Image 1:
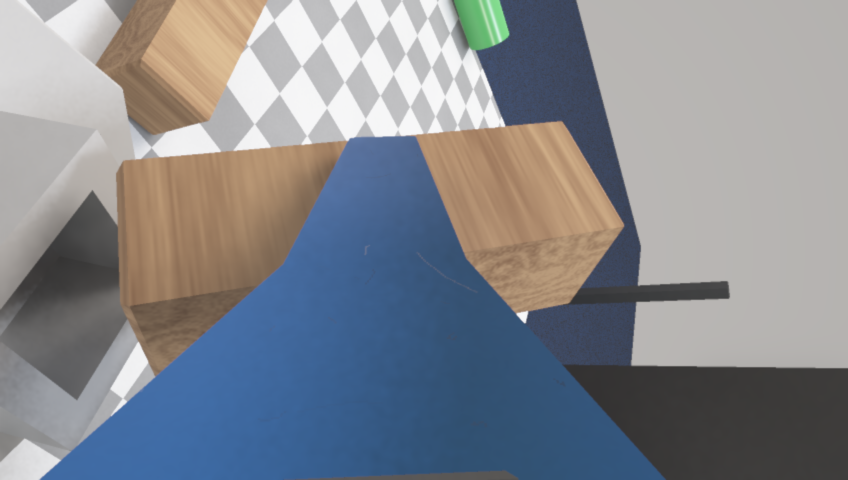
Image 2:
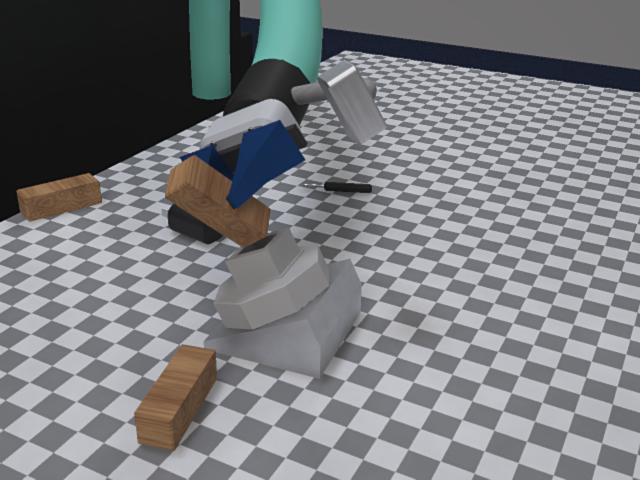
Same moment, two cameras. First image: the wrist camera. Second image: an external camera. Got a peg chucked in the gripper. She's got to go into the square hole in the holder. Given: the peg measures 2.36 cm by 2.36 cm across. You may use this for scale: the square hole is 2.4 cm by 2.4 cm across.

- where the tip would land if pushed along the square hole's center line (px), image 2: [264, 242]
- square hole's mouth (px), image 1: [84, 298]
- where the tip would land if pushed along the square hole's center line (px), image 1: [67, 262]
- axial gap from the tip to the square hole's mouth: 11.0 mm
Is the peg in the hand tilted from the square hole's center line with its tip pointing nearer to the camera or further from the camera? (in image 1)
nearer
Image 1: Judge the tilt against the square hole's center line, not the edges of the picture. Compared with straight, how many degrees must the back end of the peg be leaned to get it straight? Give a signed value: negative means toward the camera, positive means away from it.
-23°
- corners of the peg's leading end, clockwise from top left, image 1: [115, 173], [147, 259], [154, 375], [120, 304]
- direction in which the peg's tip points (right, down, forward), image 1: [-0.94, 0.15, -0.32]
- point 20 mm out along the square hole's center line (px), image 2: [245, 219]
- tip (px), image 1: [136, 278]
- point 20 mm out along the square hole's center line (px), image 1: [204, 326]
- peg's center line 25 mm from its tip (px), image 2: [231, 211]
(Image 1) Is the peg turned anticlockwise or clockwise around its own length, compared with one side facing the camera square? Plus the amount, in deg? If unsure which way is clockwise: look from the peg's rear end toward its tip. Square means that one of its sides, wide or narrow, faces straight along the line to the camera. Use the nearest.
clockwise, 34 degrees
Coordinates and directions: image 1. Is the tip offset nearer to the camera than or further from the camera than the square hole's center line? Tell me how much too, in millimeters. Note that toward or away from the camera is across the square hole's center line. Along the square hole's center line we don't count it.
nearer, 5.9 mm
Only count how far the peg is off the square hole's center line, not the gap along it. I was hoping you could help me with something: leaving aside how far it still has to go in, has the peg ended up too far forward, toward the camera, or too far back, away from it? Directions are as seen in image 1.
forward
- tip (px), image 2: [258, 229]
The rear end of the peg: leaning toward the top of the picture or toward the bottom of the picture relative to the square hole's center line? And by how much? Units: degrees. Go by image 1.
up, 24 degrees
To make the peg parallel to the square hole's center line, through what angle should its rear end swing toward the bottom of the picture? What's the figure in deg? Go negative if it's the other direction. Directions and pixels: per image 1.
24
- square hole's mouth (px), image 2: [257, 244]
